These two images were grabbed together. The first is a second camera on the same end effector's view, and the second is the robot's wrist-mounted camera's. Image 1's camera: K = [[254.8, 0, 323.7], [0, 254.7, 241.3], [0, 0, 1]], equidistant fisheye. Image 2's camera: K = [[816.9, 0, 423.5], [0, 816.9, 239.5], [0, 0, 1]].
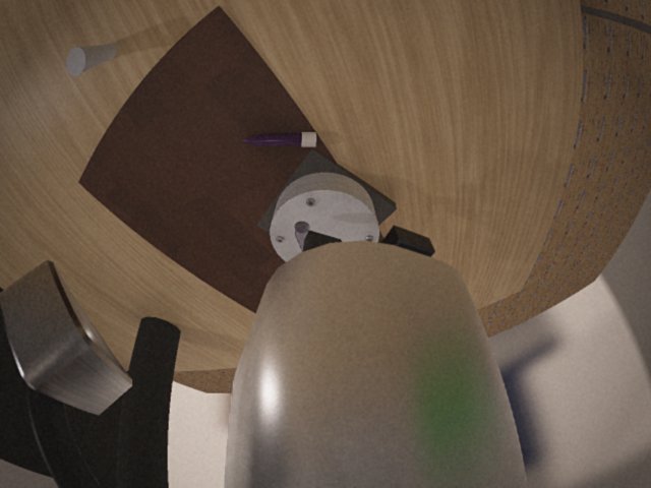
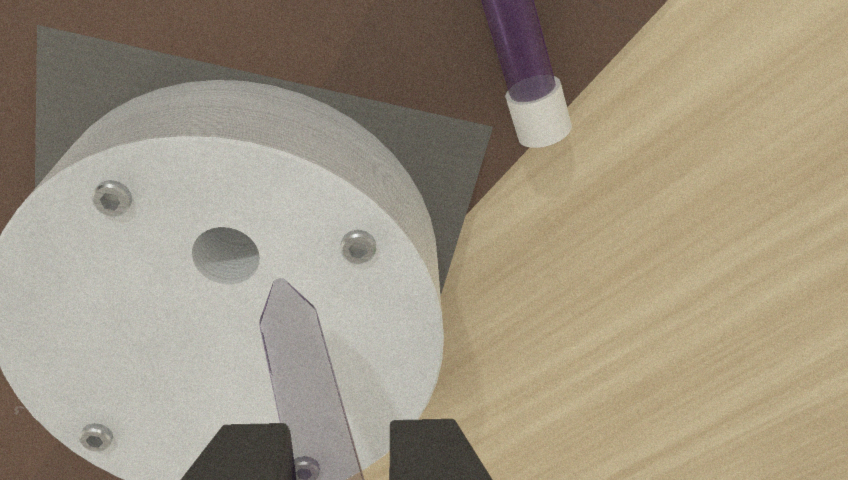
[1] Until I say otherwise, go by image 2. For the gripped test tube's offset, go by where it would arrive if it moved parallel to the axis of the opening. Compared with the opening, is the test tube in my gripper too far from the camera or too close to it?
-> It's too close to the camera.

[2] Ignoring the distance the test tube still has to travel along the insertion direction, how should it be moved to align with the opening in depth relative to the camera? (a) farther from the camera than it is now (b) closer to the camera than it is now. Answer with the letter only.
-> a

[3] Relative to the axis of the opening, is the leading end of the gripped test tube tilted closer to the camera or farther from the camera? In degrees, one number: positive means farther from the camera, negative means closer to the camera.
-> -7

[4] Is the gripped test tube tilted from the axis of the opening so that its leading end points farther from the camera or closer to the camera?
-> closer

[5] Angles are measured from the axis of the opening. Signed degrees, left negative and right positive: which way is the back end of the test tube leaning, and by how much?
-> +19°

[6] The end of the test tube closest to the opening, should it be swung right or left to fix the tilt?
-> It should be swung right.

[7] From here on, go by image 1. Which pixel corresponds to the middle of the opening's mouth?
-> (302, 227)

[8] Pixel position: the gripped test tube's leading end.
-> (298, 227)

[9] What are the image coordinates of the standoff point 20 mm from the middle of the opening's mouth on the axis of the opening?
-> (300, 245)

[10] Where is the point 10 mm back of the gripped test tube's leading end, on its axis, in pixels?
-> (302, 234)

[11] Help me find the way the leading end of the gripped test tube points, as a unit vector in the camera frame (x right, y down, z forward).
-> [-0.30, -0.50, 0.81]

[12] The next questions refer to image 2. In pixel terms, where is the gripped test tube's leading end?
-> (279, 283)

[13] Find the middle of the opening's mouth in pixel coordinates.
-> (225, 256)

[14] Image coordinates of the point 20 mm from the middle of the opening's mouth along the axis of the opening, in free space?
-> (202, 323)

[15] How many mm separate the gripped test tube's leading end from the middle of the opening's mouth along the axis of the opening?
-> 17 mm

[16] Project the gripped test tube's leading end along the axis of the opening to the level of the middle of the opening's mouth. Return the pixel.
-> (291, 229)

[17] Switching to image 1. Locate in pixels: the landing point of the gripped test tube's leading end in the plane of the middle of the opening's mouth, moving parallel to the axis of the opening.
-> (300, 212)

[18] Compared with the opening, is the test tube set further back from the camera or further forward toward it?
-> Further forward

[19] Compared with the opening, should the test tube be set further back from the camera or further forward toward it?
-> Further back

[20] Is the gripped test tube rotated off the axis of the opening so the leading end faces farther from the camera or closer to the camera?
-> farther
